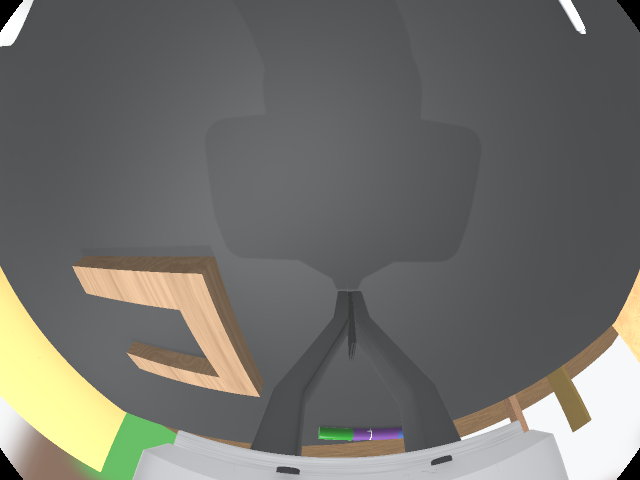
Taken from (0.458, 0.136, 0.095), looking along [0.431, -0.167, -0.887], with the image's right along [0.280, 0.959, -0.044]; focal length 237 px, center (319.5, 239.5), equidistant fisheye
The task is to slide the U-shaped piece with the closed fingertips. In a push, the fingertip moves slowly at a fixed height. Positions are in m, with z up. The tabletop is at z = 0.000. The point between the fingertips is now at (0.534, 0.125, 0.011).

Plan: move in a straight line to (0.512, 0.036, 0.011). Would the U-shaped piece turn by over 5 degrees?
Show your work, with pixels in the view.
The push goes from (348, 301) to (180, 294).
In the view, it goes mostly left.
The center of mass is at (172, 335).
The push's line passes above the center of mass.
Pushing left, above the center of mass, turns it counterclockwise.
Answer: Yes

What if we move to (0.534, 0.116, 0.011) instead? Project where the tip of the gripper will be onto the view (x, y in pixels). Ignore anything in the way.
(332, 304)
